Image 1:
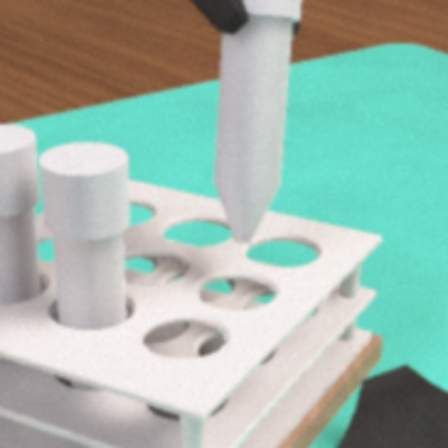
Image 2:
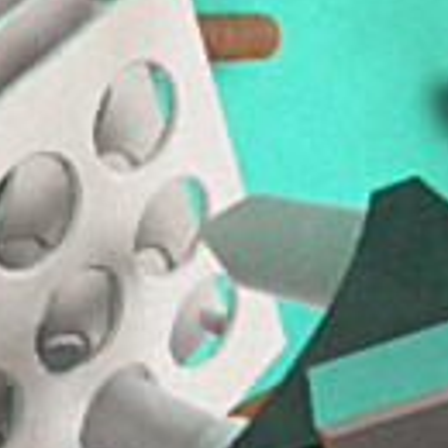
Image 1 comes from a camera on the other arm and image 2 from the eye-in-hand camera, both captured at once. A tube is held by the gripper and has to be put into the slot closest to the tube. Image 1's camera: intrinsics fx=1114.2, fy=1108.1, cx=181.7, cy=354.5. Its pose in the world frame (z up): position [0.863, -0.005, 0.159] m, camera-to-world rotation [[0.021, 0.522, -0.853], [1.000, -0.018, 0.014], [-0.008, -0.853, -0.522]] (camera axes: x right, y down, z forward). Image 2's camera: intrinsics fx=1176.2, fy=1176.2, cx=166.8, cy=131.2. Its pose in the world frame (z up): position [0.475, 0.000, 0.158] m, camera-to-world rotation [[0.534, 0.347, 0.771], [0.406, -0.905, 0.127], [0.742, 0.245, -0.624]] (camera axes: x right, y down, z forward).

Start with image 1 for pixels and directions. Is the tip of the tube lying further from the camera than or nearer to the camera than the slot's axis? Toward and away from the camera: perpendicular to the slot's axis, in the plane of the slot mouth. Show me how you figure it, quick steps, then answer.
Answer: Image 1: tip at (242, 242), slot at (236, 289)
Image 2: tip at (208, 230), slot at (173, 229)
Let g be the gap along the axis, d the offset away from image 1's camera, and s the offset to the right in image 1
s ≈ 1.2 mm
In image 1 it looks 11.0 mm out along the axis: 0.88 g + 0.47 d = 11.0
In image 2 it looks 5.2 mm out along the axis: 0.8 g - 0.59 d + 0.08 s = 5.2
Solving: g = 9.9 mm, d = 4.8 mm
Answer: further
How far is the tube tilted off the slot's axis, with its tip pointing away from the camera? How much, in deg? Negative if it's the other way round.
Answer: -19
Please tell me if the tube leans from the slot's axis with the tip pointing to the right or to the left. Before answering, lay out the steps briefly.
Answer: Tip at (242, 242)
50 mm back along its center line: (258, 17)
If it were straight, that would be at (247, 24)
The difference has a component of 11.1 px to the right
At about 4.68 px/mm, that's 11.1 / 4.68 = 2.4 mm
Its tail end leans asin(2.4 / 50) = 3° that way, so its tip points to the left
Answer: left
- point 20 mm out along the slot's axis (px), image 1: (237, 210)
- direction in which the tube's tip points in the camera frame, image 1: [-0.06, 0.98, 0.21]
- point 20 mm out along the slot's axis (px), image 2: (266, 266)
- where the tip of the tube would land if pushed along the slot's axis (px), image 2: (162, 213)
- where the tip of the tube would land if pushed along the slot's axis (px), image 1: (241, 280)
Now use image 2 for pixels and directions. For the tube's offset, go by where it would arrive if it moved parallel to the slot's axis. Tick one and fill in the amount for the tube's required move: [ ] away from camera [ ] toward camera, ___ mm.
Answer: Away from camera, 4.5 mm
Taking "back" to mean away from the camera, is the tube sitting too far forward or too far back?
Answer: too far forward
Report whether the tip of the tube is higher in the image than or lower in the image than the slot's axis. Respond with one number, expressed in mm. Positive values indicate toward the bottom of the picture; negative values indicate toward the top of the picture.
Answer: -1.9
